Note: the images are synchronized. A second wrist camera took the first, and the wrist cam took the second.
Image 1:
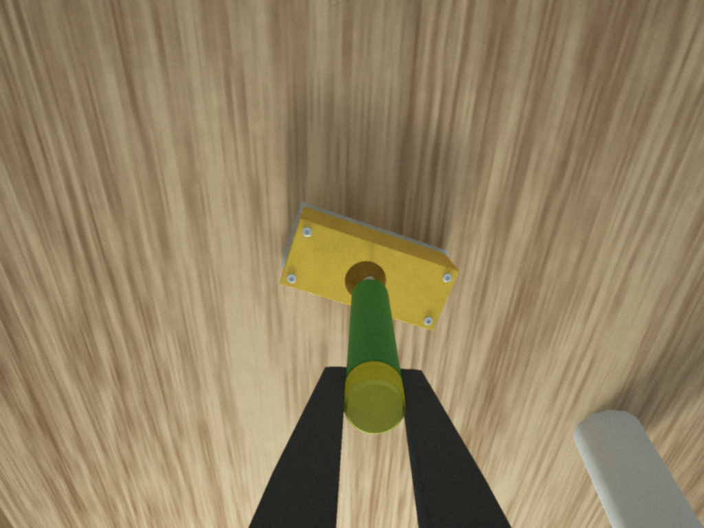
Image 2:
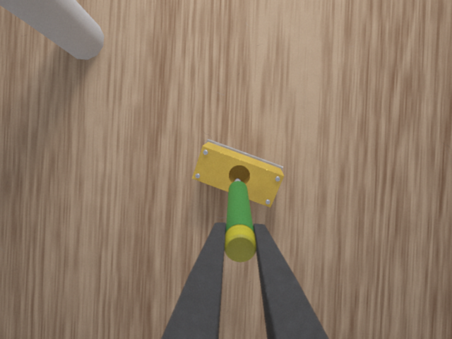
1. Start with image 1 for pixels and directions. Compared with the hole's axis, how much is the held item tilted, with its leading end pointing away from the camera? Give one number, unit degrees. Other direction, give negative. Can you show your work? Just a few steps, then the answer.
Leading end at [369, 276]
50 mm back along its center line: [370, 308]
If it were straight, that would be at [378, 312]
The difference has a component of 5.5 px towards the camera
At about 2.03 px/mm, that's 5.5 / 2.03 = 2.7 mm
Its tail end leans asin(2.7 / 50) = 3° that way, so its leading end points away from the camera
So: 3
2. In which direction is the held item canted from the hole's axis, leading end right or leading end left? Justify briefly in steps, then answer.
Leading end at [369, 276]
50 mm back along its center line: [370, 308]
If it were straight, that would be at [378, 312]
The difference has a component of 6.8 px left
At about 2.21 px/mm, that's 6.8 / 2.21 = 3.1 mm
Its tail end leans asin(3.1 / 50) = 4° that way, so its leading end points right
So: right
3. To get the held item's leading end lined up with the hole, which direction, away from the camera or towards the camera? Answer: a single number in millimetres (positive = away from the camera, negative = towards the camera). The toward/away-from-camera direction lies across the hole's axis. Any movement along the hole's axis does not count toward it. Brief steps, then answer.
Image 1: leading end at [369, 276], hole at [365, 280]
Image 2: leading end at [237, 179], hole at [239, 175]
Let g be the gap along the axis, d the offset away from image 1's camera, and s the offset to the right in image 1
s ≈ 2.6 mm
In image 1 it looks -2.1 mm out along the axis: 0.35 g + 0.94 d - 0.01 s = -2.1
In image 2 it looks 4.0 mm out along the axis: 0.26 g - 0.88 d + 0.39 s = 4.0
Solving: g = 1.8 mm, d = -2.9 mm
So: 2.9
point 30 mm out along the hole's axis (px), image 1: [370, 301]
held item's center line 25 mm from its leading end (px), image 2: [237, 186]
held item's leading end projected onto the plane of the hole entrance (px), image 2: [237, 178]
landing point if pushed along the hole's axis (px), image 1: [368, 275]
